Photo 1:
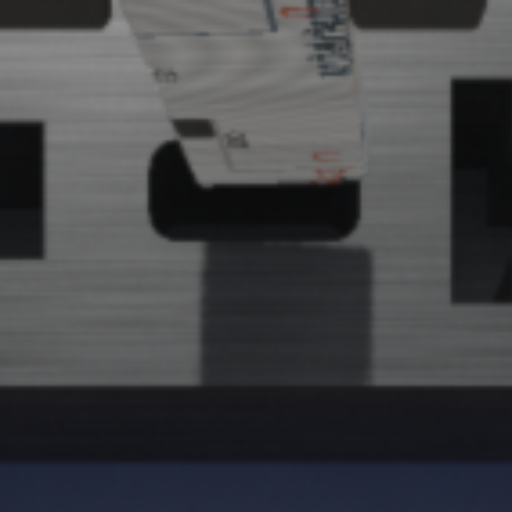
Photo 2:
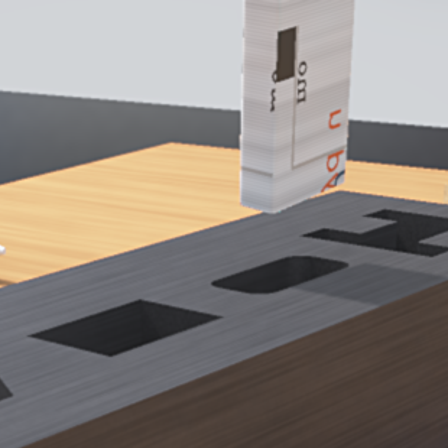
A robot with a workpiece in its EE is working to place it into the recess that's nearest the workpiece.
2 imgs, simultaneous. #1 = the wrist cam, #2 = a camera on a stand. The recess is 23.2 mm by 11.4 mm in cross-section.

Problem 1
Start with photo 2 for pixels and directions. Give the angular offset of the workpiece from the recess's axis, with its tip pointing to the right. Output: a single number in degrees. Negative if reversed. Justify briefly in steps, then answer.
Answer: Tip at [292, 193]
20 mm back along its center line: [298, 54]
If it were straight, that would be at [294, 51]
The difference has a component of 3.5 px to the right
At about 7.16 px/mm, that's 3.5 / 7.16 = 0.5 mm
Its upper end leans asin(0.5 / 20) = 1° that way, so its tip points to the left
So: -1
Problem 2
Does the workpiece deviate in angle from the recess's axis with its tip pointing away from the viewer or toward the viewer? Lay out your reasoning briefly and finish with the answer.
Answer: If it were straight, the workpiece would be seen about 79° from end-on
It's seen about 71° from end-on
Its upper end leans 79 - 71 = 8° toward the viewer, so its tip points away from the viewer
So: Away
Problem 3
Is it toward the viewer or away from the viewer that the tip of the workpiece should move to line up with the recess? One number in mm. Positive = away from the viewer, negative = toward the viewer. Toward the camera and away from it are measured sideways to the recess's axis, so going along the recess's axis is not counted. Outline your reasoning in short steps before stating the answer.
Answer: Photo 2: tip at [292, 193], recess at [281, 274]
Photo 1: tip at [282, 152], recess at [254, 190]
Let g be the gap along the axis, d the offset away from photo 2's camera, and s the offset to the right in photo 2
s ≈ 1.6 mm
In photo 2 it looks 11.7 mm out along the axis: 0.97 g + 0.25 d = 11.7
In photo 1 it looks 2.8 mm across the axis (right is positive): 0.78 d + 0.62 s = 2.8
Solving: g = 11.5 mm, d = 2.3 mm
So: -2.3
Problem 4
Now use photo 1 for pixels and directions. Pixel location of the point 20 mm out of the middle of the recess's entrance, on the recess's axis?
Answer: [256, 122]
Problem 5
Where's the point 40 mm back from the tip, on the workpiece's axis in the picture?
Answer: [250, 33]
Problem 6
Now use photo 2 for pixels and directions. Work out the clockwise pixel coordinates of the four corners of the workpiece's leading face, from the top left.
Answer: [237, 205], [311, 173], [346, 182], [272, 214]
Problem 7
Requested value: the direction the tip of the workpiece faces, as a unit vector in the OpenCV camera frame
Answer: [0.02, 0.85, 0.52]
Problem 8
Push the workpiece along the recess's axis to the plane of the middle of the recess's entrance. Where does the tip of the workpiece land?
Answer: [291, 270]
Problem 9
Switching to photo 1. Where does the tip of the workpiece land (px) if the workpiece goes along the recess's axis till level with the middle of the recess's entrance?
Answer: [280, 189]
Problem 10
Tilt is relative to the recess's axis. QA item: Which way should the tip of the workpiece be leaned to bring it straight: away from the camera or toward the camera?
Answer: The tip should be leaned 6° toward the camera.
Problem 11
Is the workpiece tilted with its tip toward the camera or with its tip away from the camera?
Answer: It's tilted 6° with its tip away from the camera.
